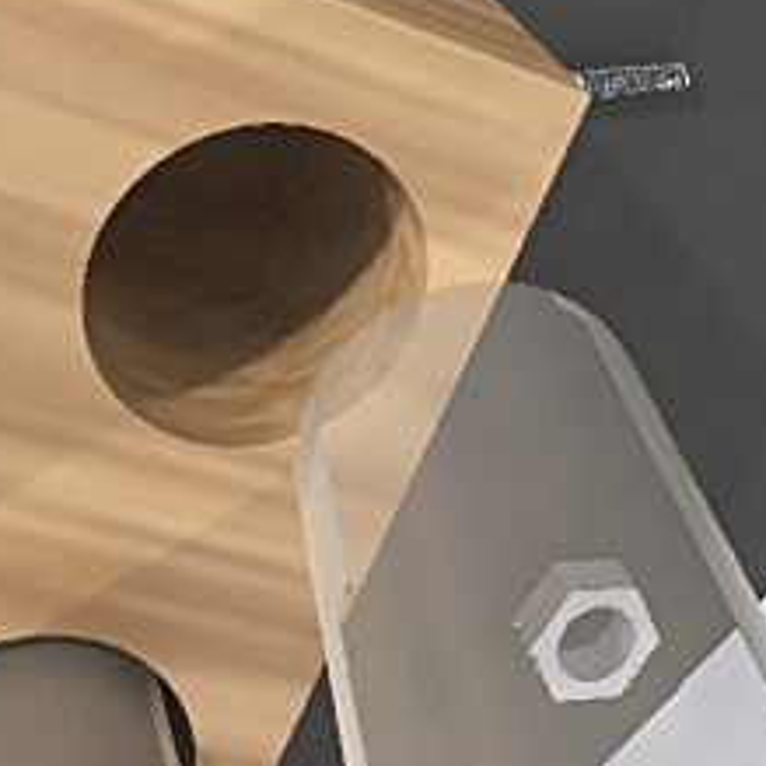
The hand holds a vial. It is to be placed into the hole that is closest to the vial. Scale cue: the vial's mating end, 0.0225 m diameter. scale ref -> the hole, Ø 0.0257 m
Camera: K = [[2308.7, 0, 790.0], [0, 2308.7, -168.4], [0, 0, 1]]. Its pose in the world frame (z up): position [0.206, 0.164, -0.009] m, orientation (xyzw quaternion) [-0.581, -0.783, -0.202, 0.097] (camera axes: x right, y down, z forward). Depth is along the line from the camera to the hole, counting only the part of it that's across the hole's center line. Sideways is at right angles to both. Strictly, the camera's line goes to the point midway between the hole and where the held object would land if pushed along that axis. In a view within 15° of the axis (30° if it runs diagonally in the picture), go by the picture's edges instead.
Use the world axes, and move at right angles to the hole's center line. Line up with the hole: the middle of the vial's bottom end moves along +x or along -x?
+x
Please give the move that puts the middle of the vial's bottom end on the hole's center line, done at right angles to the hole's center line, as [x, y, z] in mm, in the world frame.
[3.2, -7.4, 0.0]
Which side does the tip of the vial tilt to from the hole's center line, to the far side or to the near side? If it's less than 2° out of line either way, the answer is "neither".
far side
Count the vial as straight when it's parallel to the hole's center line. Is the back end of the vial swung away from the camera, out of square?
No
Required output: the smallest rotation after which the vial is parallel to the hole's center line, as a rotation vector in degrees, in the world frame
[-6, -1, 0]
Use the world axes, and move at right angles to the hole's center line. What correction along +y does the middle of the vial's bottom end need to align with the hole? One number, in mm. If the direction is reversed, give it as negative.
-7.4
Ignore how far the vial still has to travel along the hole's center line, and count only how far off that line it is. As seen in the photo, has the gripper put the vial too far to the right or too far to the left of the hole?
It has put it too far to the right.
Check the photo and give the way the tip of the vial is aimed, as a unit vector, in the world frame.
[-0.03, 0.11, -0.99]
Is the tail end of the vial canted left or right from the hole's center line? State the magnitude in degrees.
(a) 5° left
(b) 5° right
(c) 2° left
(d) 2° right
a
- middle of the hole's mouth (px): (259,286)
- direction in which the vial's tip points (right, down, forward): [-0.28, -0.20, 0.94]
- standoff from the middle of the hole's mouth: 30.8 mm
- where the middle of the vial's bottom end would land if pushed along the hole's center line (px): (365,262)
